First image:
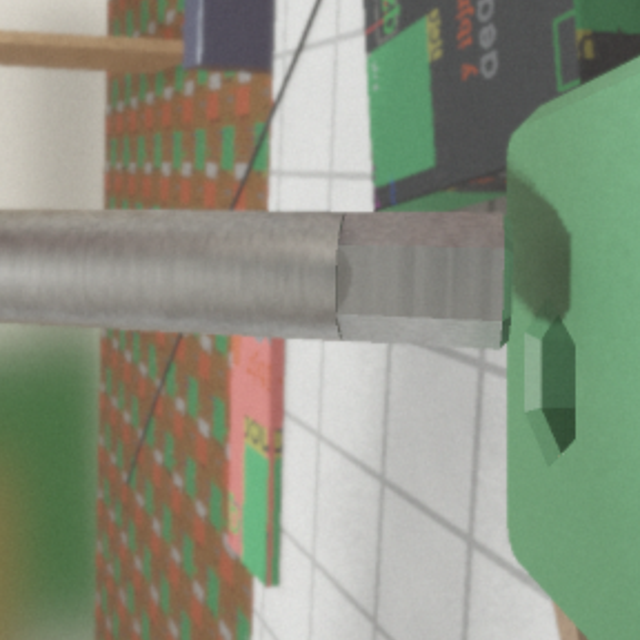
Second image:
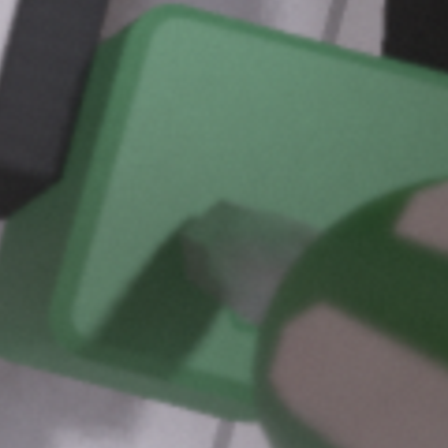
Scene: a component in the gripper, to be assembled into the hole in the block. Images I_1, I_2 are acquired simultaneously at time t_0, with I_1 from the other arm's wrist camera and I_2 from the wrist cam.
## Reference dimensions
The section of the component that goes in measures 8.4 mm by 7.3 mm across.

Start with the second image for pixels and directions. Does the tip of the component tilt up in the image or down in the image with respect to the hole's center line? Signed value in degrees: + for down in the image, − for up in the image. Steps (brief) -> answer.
Tip at [226, 245]
30 mm back along its center line: [351, 311]
If it were straight, that would be at [399, 209]
The difference has a component of 93.1 px down in the image
At about 14.87 px/mm, that's 93.1 / 14.87 = 6.3 mm
Its back end leans asin(6.3 / 30) = 12° that way, so its tip points up in the image
So: -12
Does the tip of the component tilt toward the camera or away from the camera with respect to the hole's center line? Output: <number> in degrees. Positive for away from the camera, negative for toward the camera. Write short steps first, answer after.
Tip at [226, 245]
30 mm back along its center line: [351, 311]
If it were straight, that would be at [399, 209]
The difference has a component of 55.7 px toward the camera
At about 15.16 px/mm, that's 55.7 / 15.16 = 3.7 mm
Its back end leans asin(3.7 / 30) = 7° that way, so its tip points away from the camera
So: 7
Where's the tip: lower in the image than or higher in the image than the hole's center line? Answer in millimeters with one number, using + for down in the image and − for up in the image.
-4.2
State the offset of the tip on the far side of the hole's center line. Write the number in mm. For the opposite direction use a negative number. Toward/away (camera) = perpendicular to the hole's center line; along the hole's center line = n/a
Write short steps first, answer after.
The second image: tip at [226, 245], hole at [277, 285]
The first image: tip at [510, 281], hole at [548, 381]
Let g be the gap along the axis, d the offset away from the second image's camera, and s the offset downward in the second image
s ≈ -4.2 mm
In the second image it looks -3.7 mm out along the axis: 0.39 g + 0.92 d + 0.03 s = -3.7
In the first image it looks 1.9 mm out along the axis: 0.95 g - 0.09 d + 0.3 s = 1.9
Solving: g = 2.8 mm, d = -5.1 mm
So: -5.1
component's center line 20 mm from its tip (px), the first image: [196, 271]
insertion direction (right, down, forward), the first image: [1.00, 0.00, -0.09]
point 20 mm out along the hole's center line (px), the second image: [389, 271]
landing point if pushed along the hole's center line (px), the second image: [213, 248]
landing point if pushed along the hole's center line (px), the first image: [557, 281]
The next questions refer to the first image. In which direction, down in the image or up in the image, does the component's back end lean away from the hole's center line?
up
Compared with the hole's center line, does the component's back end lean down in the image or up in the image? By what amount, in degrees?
up, 3 degrees
